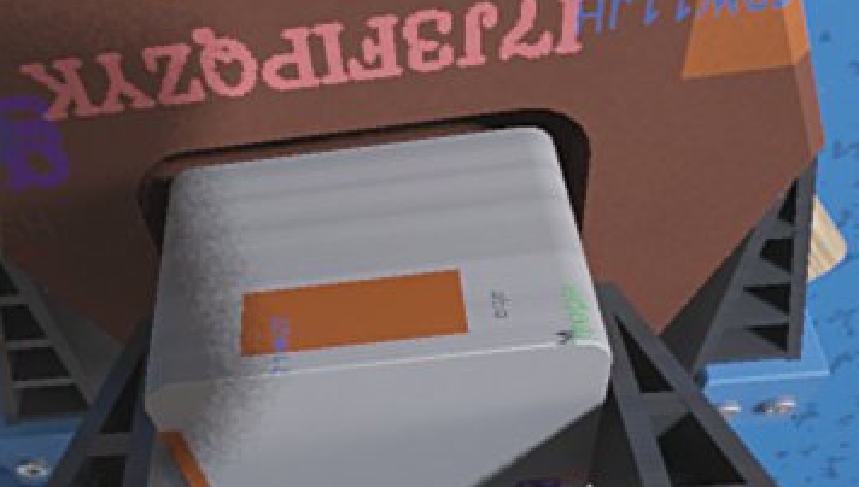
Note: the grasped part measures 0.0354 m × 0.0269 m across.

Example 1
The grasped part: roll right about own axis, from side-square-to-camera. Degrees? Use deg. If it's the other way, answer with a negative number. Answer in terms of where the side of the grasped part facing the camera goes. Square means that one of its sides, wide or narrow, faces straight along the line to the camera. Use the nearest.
-3
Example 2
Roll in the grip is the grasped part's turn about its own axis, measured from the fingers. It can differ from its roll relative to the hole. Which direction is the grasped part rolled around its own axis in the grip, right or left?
Left
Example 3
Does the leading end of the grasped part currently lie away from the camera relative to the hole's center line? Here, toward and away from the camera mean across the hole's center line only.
No
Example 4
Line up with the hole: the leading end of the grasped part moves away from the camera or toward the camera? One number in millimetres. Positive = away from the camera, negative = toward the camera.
1.8
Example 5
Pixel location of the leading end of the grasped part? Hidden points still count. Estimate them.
(372, 249)
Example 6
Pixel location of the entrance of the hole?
(373, 260)
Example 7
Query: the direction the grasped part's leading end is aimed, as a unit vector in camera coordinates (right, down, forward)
[-0.04, -0.79, 0.61]
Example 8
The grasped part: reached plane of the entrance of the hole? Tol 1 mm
Yes
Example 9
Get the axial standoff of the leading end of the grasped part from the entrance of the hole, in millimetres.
0.2 mm
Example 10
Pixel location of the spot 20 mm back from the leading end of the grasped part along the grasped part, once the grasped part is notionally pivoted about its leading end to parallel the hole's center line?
(384, 415)
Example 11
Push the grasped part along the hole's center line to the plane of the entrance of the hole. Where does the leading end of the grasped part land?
(371, 248)
